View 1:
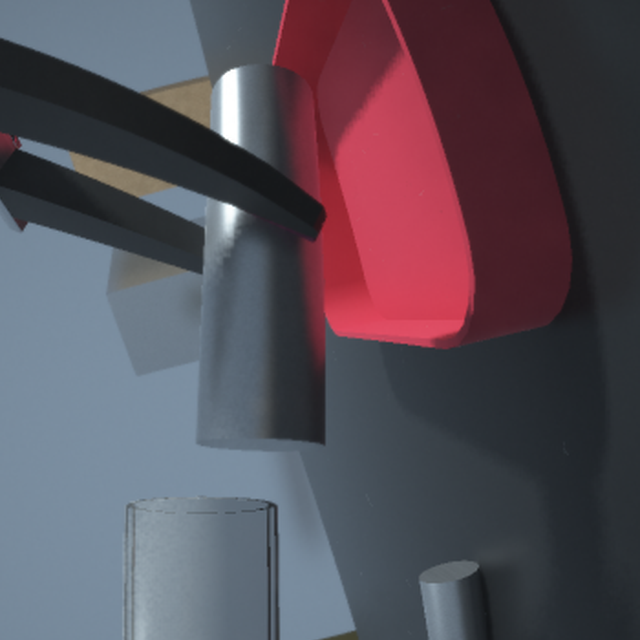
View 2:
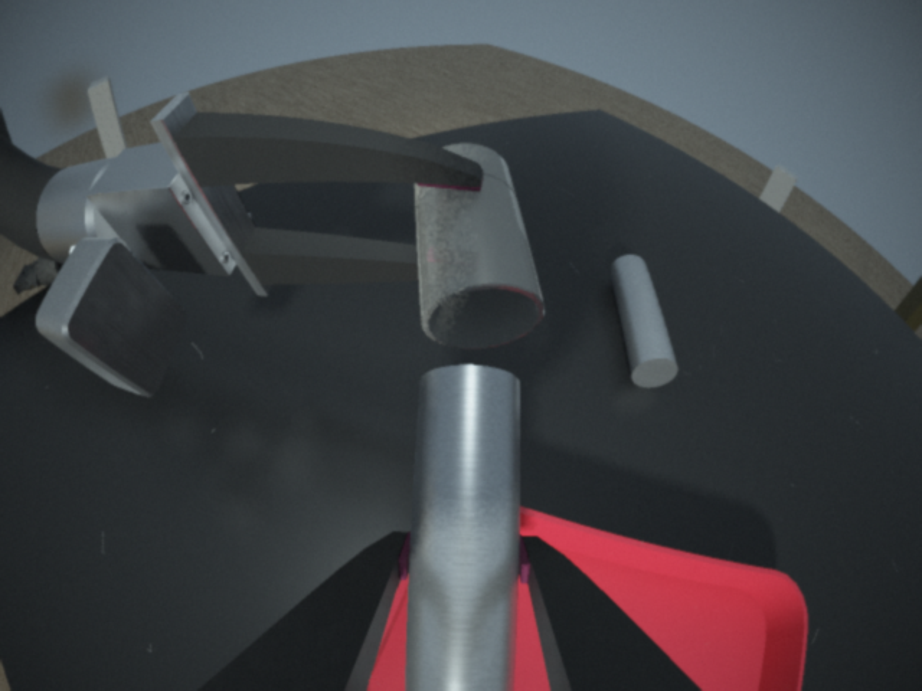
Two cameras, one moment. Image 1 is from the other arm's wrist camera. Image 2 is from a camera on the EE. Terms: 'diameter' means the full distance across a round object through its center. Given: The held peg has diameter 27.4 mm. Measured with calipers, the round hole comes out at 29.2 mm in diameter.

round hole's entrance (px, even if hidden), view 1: (201, 506)
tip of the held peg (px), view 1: (260, 445)
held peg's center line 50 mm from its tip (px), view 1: (263, 231)
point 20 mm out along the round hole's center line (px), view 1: (201, 416)
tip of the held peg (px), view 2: (469, 383)
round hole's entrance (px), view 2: (483, 321)
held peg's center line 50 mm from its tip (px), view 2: (463, 569)
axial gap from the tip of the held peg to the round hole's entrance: 12 mm
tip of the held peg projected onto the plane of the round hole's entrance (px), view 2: (465, 344)
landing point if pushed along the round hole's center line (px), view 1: (261, 503)

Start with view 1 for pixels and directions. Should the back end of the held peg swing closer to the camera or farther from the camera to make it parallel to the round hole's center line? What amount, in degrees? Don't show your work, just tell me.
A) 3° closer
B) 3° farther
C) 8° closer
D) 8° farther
D

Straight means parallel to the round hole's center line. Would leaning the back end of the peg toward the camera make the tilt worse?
Yes

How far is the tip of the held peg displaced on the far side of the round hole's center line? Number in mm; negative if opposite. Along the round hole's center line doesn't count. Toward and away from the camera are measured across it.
-4

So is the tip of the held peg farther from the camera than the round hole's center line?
no

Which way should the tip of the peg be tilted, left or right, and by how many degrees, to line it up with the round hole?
Right, 3 degrees

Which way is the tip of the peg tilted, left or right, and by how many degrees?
Left, 3 degrees

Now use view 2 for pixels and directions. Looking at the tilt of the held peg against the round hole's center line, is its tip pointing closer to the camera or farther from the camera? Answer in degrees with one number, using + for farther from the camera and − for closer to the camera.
-2

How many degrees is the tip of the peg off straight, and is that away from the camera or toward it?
2°, toward the camera
